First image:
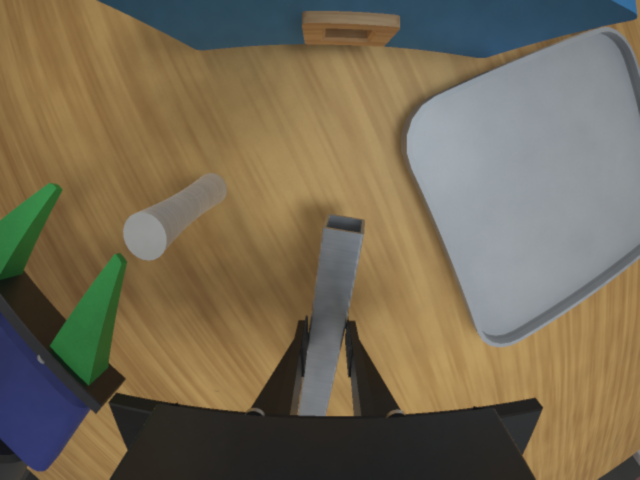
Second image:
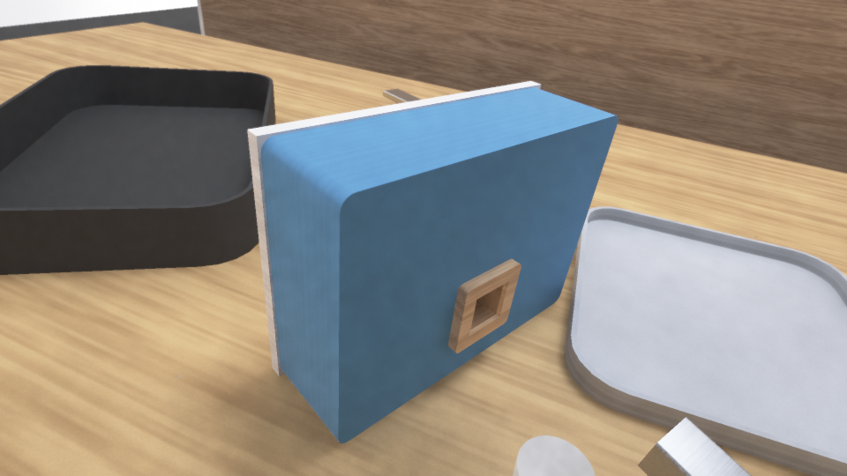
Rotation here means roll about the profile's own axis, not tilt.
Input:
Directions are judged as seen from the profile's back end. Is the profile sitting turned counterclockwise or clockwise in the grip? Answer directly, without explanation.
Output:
counterclockwise
